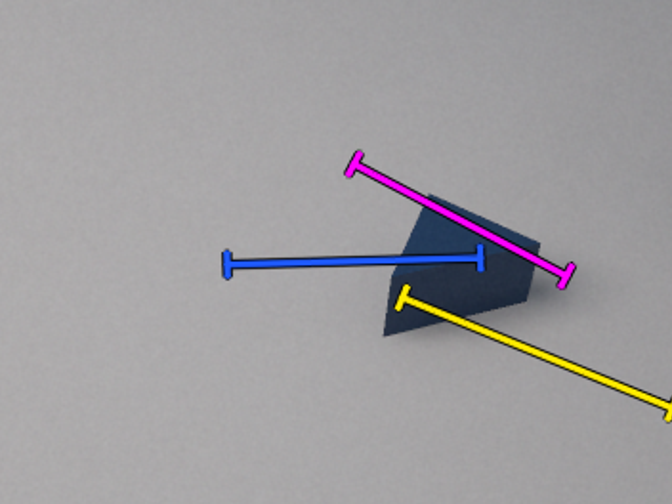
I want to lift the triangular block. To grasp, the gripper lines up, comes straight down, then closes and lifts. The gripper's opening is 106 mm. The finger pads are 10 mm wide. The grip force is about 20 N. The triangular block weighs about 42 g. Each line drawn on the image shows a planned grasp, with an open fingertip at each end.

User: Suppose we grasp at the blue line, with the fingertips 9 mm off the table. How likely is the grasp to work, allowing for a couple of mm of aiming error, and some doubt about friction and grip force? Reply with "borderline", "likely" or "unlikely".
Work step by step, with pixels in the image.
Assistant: Open fingertips: [227, 264] and [480, 257]
Way in: a finger hits the triangular block at [493, 227].
Answer: unlikely
